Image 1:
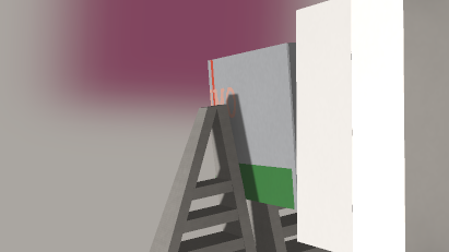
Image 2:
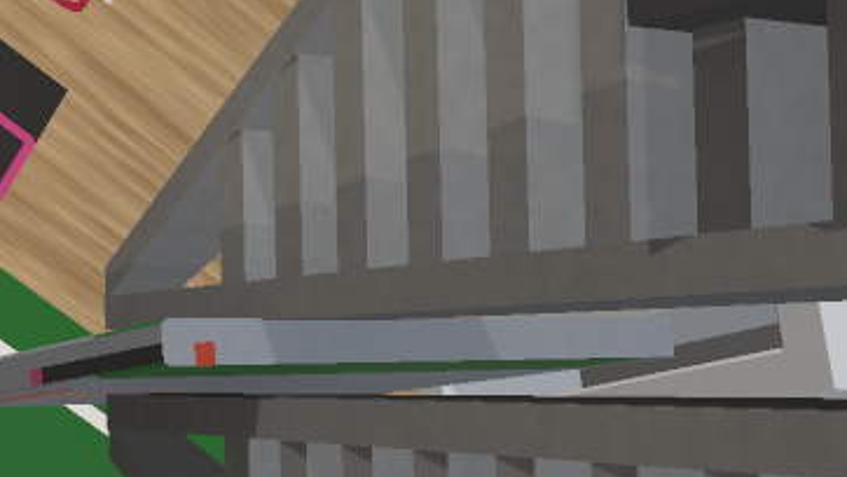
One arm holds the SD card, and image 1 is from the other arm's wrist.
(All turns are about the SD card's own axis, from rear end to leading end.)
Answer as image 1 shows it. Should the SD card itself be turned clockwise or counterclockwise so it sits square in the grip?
Counterclockwise
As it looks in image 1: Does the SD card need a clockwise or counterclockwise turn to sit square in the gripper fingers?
Counterclockwise
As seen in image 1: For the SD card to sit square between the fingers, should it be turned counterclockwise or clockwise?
Counterclockwise
